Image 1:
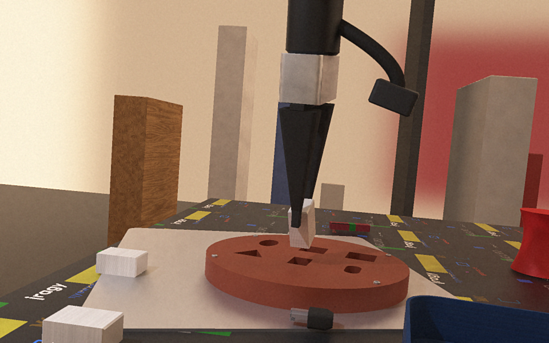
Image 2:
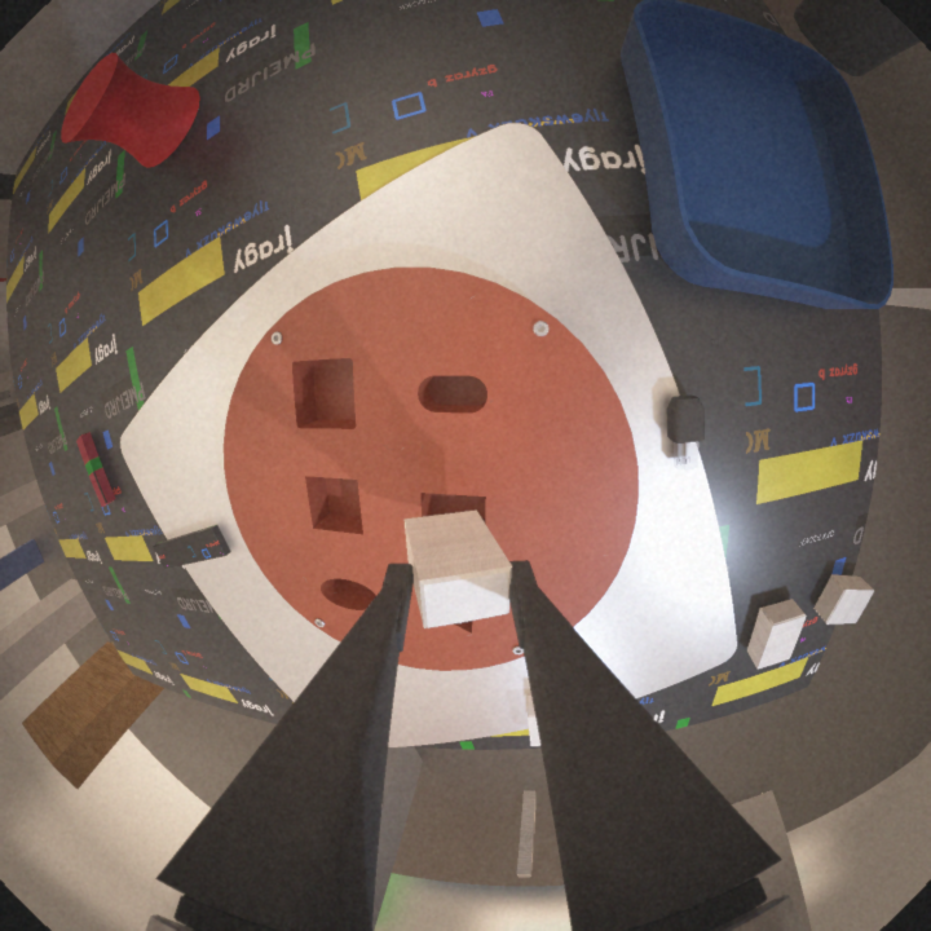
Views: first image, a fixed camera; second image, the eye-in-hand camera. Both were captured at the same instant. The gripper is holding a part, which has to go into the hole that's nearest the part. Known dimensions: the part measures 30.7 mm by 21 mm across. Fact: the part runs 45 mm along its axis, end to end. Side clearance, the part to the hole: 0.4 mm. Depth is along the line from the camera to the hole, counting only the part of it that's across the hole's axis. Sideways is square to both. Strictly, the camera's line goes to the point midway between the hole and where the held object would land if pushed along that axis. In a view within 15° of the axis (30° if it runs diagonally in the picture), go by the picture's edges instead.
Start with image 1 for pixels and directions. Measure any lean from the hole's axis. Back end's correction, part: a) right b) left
a

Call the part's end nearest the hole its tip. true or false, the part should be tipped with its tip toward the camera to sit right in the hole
true

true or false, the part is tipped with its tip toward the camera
false

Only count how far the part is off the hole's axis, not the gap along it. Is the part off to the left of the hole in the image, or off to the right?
It's off to the right.
